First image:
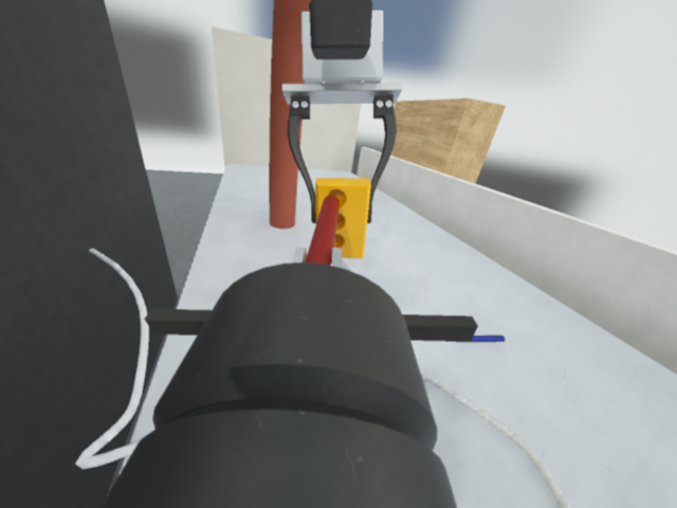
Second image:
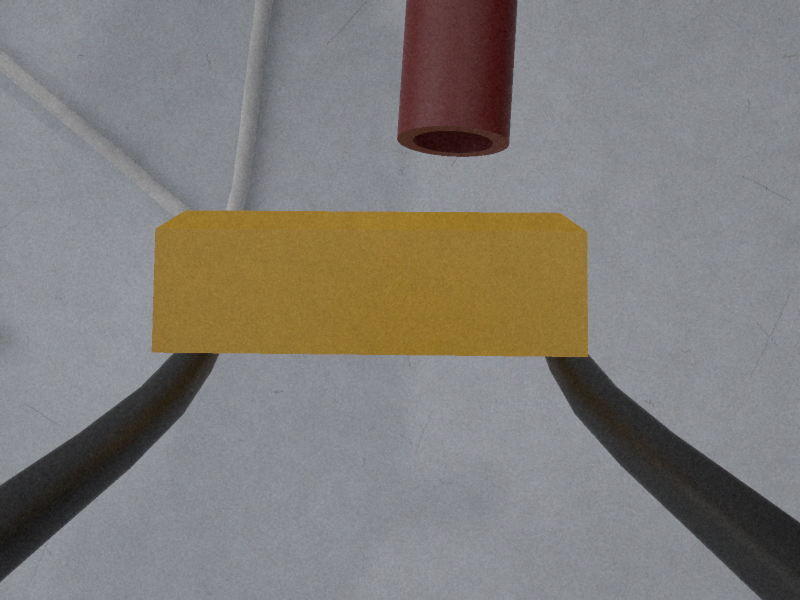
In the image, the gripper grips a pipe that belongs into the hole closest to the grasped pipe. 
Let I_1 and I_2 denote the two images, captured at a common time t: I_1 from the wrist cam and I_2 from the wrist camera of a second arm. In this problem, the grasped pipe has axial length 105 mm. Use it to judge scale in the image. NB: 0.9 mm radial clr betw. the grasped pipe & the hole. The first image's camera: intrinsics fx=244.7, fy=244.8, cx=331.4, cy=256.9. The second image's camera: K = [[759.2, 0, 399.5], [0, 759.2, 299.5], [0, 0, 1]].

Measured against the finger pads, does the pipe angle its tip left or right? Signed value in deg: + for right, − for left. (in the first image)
3
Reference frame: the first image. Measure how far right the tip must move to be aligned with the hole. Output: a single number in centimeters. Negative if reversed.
0.4
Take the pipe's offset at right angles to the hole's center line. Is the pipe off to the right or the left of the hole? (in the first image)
It's off to the left.
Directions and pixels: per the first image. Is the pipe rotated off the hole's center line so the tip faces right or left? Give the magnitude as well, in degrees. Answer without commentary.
3° right
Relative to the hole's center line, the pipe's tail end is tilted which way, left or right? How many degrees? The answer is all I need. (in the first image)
3° left
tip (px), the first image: (331, 203)
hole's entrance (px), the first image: (336, 199)
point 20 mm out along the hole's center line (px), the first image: (336, 207)
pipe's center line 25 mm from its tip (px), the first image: (328, 215)
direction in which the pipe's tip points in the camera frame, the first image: [0.08, -0.55, 0.83]
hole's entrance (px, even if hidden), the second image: (417, 227)
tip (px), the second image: (452, 142)
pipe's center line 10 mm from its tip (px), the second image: (457, 65)
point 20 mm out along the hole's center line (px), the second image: (419, 73)
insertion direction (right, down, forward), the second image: [-0.01, 1.00, -0.06]
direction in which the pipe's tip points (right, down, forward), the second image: [-0.07, 1.00, -0.06]
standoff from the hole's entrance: 1.1 cm
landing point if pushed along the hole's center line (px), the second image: (452, 227)
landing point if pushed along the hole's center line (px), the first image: (331, 198)
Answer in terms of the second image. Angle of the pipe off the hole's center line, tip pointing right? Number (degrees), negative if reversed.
-3
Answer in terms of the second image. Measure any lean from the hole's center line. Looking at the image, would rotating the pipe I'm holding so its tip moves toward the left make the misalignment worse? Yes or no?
Yes
